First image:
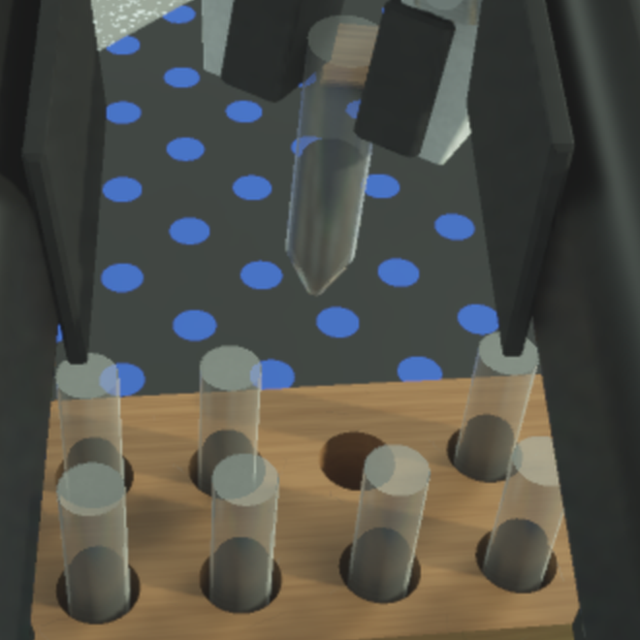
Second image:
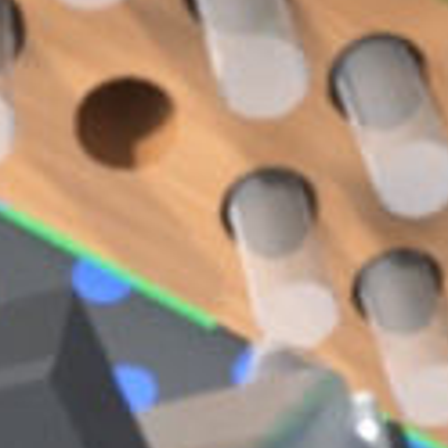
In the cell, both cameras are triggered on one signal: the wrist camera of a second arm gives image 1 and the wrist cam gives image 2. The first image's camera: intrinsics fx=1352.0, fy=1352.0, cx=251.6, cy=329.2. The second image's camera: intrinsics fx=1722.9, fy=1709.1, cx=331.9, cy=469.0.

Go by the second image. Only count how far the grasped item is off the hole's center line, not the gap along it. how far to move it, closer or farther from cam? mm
closer, 4.4 mm

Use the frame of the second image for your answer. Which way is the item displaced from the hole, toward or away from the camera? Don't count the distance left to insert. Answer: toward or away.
away

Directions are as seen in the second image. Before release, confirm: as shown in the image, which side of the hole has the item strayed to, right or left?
Right

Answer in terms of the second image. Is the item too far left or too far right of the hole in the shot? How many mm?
Right, 10.1 mm

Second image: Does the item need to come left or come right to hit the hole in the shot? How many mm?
Left, 10.1 mm
